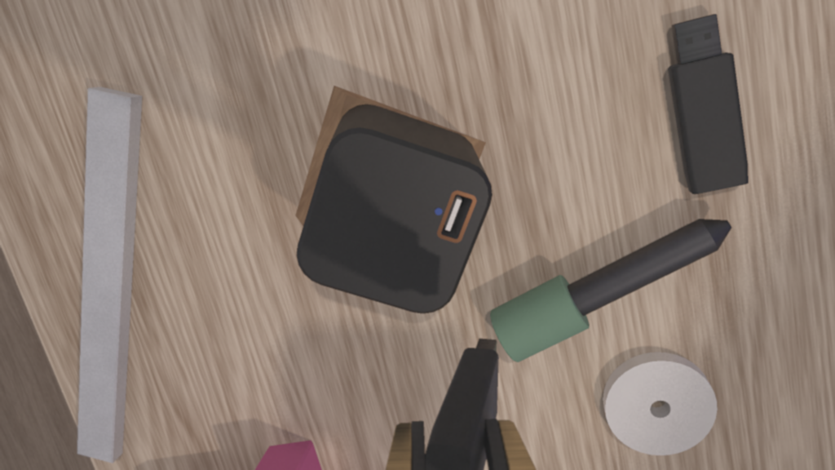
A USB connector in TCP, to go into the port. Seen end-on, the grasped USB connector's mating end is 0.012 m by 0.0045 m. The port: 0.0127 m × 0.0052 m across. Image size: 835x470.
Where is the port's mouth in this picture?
[456, 217]

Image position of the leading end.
[487, 360]

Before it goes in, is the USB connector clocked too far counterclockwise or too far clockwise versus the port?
counterclockwise

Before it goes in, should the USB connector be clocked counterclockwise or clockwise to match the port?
clockwise

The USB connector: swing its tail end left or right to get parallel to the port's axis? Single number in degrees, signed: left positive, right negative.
-13

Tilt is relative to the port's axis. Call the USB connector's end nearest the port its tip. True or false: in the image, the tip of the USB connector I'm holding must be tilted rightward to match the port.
False

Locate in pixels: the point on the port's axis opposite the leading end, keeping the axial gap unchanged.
[468, 261]

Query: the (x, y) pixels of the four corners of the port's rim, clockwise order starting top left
[455, 193], [473, 199], [457, 239], [440, 234]

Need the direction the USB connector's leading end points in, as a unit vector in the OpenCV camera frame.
[0.23, -0.24, 0.94]

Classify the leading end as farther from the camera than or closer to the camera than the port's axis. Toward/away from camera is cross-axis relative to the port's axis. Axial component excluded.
farther

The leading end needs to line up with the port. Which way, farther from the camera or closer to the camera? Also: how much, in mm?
closer, 27.3 mm

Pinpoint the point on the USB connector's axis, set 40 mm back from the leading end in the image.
[459, 449]

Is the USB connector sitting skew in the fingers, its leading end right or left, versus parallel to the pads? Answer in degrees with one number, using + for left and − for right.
-15

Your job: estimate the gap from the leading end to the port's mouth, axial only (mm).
32.7 mm

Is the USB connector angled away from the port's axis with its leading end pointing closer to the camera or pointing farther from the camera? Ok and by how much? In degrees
farther, 9 degrees

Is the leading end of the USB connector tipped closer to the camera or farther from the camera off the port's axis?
farther

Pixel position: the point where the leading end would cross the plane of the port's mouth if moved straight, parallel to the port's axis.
[473, 302]

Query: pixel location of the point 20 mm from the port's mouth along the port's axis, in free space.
[463, 242]

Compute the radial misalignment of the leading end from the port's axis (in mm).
27.4 mm
